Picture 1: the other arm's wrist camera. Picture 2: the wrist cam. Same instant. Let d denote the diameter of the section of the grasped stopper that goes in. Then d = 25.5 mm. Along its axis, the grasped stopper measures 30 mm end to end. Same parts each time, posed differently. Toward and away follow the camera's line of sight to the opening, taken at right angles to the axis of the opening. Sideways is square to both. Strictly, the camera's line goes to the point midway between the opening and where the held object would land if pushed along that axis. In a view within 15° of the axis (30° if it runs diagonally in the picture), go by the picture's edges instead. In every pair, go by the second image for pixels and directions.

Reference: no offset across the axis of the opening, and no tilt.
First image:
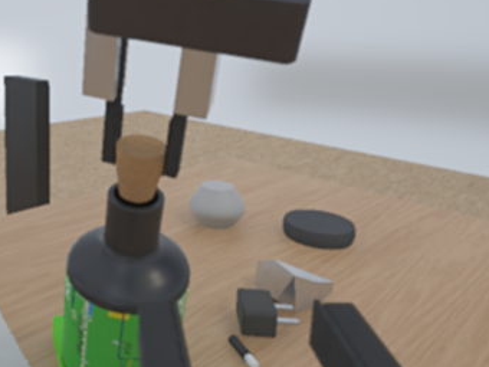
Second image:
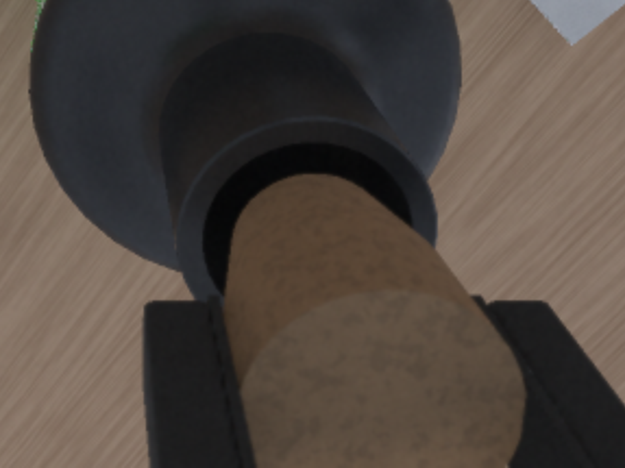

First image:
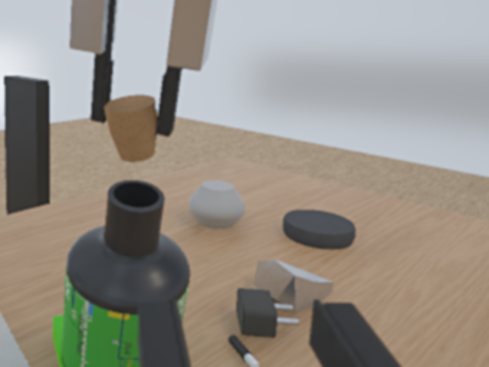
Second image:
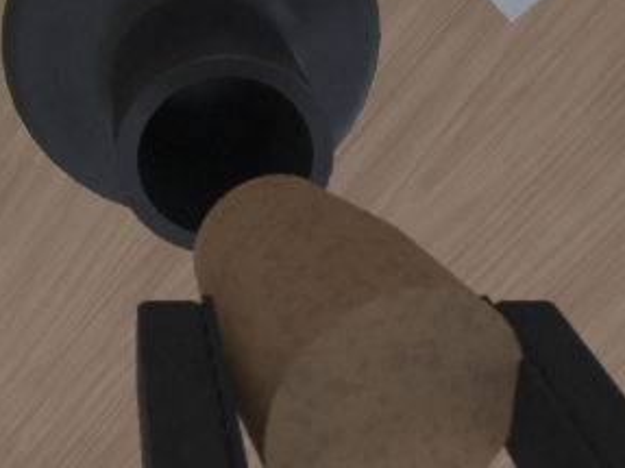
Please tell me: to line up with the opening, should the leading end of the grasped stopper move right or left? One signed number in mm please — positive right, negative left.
-1.8

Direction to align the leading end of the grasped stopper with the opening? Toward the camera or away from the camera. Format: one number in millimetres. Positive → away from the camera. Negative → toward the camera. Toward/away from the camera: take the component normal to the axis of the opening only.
0.8

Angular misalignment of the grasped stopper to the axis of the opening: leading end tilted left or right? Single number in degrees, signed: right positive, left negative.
-13

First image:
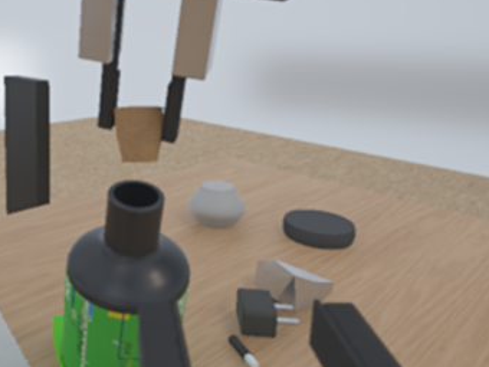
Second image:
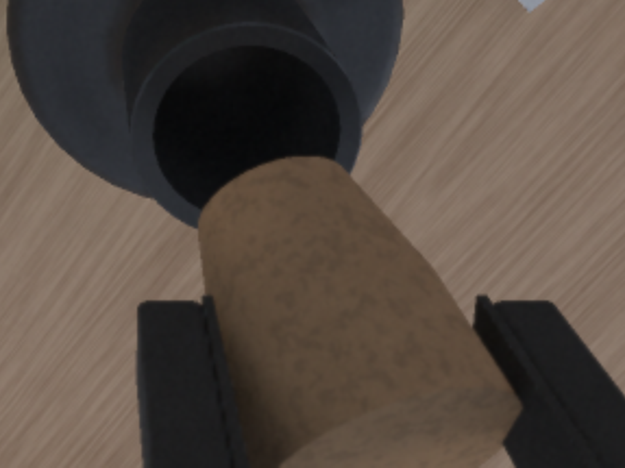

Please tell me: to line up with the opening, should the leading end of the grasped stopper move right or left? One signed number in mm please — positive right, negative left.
0.0

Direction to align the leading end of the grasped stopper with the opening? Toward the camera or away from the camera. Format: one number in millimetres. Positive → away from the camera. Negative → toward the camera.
-0.1

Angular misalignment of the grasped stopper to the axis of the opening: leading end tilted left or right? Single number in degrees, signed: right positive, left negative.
-4
